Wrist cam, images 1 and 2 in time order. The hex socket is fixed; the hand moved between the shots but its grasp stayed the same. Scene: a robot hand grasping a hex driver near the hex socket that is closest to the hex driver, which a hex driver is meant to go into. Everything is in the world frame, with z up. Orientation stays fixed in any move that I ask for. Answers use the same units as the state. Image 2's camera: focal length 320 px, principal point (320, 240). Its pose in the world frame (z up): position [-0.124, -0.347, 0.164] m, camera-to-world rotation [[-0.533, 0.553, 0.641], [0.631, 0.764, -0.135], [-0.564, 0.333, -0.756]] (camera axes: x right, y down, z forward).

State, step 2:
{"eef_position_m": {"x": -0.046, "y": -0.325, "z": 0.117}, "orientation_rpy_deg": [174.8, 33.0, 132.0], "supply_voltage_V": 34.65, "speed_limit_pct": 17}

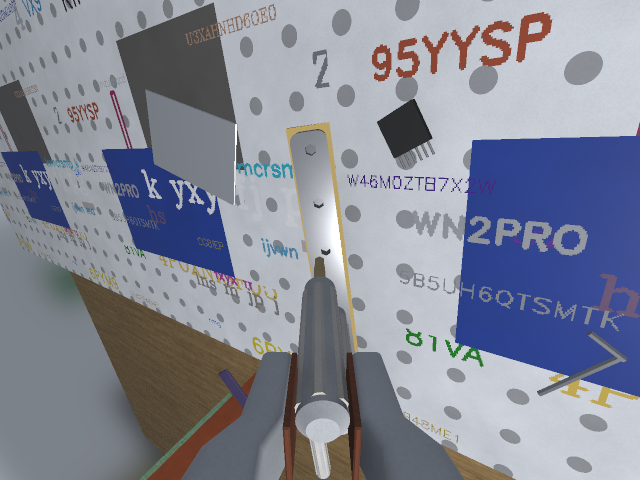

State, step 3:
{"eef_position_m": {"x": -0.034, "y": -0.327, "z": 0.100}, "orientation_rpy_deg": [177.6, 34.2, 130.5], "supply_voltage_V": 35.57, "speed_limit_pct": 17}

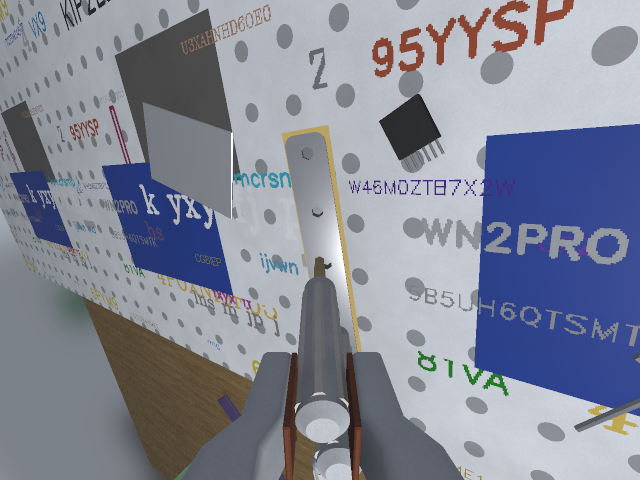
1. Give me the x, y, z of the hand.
{"x": -0.034, "y": -0.327, "z": 0.100}
